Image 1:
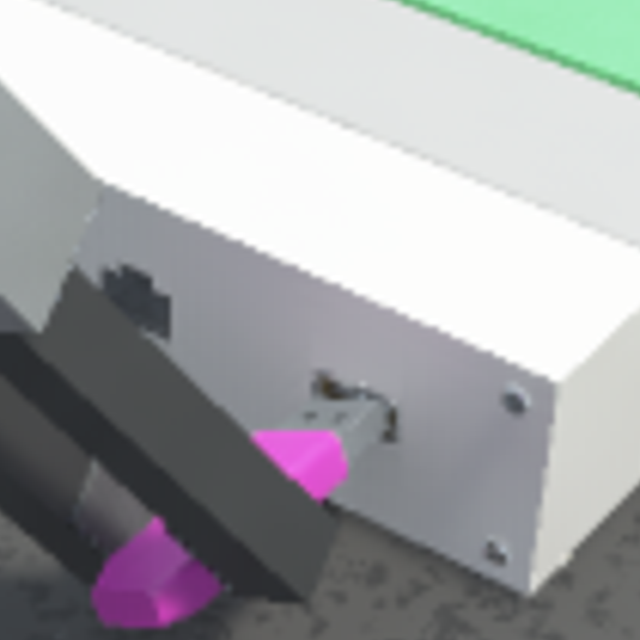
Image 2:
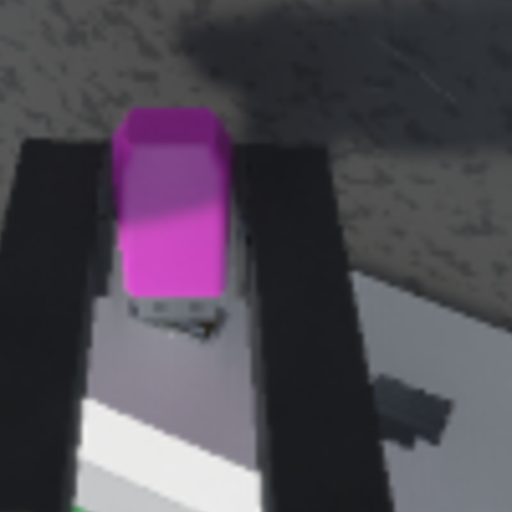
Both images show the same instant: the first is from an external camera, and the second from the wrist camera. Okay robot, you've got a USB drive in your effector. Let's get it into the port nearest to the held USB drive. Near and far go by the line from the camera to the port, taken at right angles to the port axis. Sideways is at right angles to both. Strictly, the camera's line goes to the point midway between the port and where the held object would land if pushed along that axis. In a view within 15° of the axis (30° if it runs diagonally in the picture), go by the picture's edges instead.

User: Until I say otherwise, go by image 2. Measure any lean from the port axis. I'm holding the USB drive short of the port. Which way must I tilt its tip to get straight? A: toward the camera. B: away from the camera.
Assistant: A
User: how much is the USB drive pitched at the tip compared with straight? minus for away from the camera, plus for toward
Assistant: -2°
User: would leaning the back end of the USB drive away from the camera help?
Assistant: yes
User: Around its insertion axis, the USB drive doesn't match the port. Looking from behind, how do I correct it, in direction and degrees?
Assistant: Clockwise by 24°
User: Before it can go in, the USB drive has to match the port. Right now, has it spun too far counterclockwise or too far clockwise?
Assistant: counterclockwise
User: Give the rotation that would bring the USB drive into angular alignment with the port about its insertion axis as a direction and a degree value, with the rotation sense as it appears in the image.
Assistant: clockwise 24 deg
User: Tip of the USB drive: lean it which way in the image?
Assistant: Left
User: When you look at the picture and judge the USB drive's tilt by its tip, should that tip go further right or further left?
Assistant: The tip should go further left.
